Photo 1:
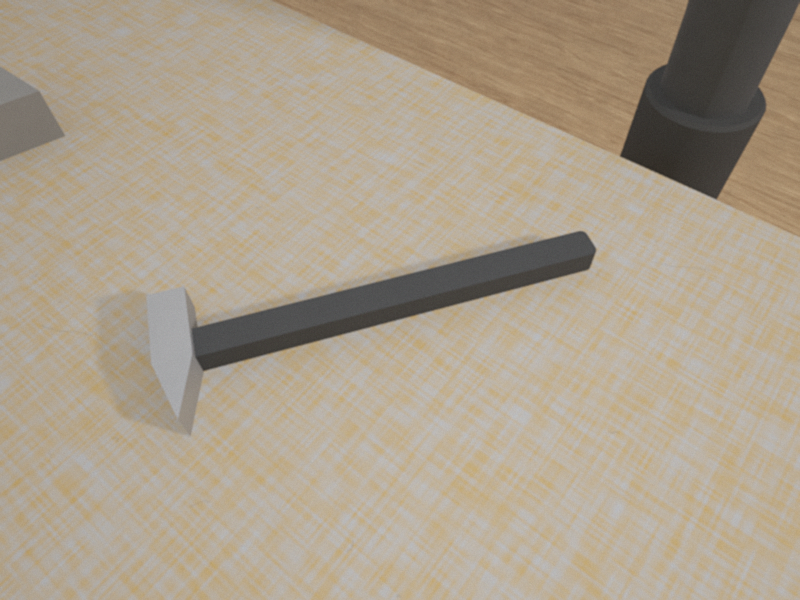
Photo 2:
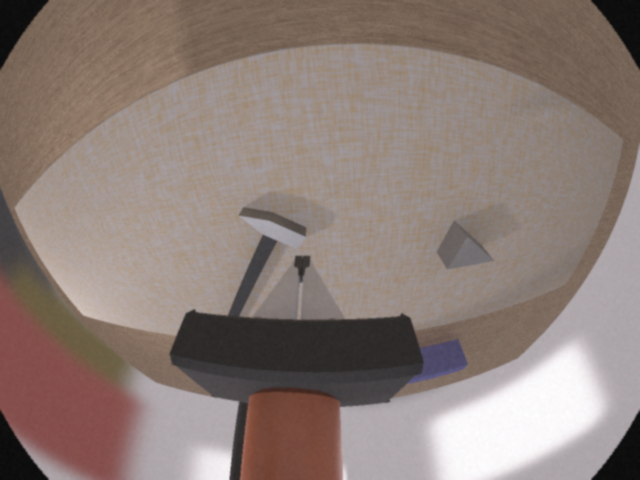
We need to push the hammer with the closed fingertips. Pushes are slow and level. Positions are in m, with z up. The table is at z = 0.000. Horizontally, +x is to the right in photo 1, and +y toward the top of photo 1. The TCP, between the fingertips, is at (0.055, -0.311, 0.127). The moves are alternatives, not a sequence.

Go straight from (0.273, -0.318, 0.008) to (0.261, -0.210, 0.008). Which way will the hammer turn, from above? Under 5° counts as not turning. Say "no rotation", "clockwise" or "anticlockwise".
anticlockwise

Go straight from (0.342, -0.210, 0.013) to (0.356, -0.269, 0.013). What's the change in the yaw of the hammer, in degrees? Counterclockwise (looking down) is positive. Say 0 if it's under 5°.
-12

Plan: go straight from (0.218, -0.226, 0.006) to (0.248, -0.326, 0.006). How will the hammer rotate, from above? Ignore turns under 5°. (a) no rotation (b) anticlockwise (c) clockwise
c

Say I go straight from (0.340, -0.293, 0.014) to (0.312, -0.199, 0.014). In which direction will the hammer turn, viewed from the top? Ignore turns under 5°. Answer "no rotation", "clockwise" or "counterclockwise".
counterclockwise

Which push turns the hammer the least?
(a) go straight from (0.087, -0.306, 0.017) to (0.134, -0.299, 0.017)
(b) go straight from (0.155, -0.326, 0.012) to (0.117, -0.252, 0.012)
(a)

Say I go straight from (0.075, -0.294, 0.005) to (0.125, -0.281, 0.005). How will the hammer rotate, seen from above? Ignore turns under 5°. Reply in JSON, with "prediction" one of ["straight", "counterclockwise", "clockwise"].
{"prediction": "clockwise"}

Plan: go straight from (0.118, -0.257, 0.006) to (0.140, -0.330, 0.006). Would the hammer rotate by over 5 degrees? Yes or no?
Yes

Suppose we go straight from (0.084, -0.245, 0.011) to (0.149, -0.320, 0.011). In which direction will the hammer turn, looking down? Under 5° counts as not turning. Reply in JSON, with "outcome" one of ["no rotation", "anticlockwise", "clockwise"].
{"outcome": "anticlockwise"}

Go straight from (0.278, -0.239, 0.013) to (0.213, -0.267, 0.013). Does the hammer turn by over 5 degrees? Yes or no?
No

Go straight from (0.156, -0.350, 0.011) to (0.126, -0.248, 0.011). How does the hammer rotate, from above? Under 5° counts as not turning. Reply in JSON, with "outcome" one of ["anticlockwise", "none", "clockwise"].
{"outcome": "anticlockwise"}

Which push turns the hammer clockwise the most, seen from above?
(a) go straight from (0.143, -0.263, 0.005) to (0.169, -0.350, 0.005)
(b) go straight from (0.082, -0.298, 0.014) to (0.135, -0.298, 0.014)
(a)
